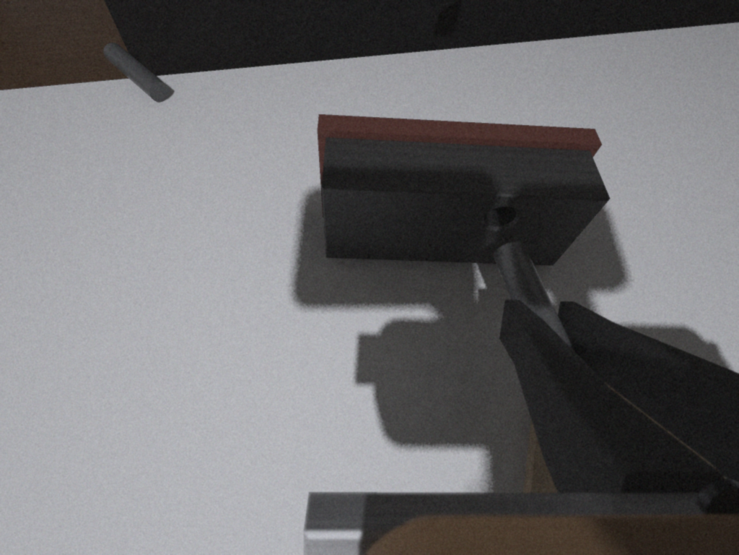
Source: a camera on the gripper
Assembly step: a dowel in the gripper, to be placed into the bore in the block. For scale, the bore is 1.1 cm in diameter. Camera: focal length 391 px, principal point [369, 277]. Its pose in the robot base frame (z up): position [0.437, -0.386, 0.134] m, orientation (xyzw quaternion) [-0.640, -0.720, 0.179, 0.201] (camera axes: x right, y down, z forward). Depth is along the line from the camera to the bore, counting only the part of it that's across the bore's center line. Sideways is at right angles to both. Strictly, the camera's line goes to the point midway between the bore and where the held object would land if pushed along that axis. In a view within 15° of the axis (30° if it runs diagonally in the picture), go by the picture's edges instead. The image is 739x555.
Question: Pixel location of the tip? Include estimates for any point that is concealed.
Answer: [508, 251]
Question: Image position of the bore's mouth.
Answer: [500, 219]
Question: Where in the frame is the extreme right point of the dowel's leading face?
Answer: [524, 245]
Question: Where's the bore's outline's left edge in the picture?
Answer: [484, 223]
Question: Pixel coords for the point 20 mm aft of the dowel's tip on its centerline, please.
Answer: [532, 303]
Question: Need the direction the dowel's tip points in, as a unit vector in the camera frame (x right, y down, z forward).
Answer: [-0.18, -0.84, 0.51]
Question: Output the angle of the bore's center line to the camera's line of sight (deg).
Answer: 53 degrees
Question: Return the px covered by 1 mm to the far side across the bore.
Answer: 1.7
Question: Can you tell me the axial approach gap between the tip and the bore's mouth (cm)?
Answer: 1.29 cm
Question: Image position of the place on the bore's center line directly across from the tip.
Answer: [507, 249]
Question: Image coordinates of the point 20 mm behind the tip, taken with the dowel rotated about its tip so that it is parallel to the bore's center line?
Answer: [520, 304]
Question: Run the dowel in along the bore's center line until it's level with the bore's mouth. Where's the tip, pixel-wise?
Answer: [501, 220]
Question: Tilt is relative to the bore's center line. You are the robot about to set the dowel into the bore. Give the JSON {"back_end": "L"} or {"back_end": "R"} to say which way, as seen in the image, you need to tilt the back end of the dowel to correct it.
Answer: {"back_end": "L"}
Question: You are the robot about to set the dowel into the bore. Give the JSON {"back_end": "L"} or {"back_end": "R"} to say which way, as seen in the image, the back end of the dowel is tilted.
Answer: {"back_end": "R"}
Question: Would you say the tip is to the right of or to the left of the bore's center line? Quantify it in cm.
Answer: Right, 0.04 cm
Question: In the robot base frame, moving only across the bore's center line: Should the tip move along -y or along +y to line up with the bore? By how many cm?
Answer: -y, 0.08 cm
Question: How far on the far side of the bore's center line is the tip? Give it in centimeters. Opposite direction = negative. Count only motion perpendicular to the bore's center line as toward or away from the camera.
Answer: 0.11
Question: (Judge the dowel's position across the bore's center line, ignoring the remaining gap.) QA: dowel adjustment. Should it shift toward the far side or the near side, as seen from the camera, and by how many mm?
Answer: Near side, 1.1 mm
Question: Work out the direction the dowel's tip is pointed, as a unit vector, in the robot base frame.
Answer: [-0.96, -0.28, -0.01]
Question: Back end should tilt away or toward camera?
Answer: toward
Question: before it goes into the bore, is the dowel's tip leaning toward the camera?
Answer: yes
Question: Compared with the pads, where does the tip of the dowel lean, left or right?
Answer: Left
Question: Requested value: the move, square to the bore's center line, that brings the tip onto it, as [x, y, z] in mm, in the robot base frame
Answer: [0.1, -0.8, 0.8]
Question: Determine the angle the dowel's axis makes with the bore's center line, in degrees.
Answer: 10 degrees
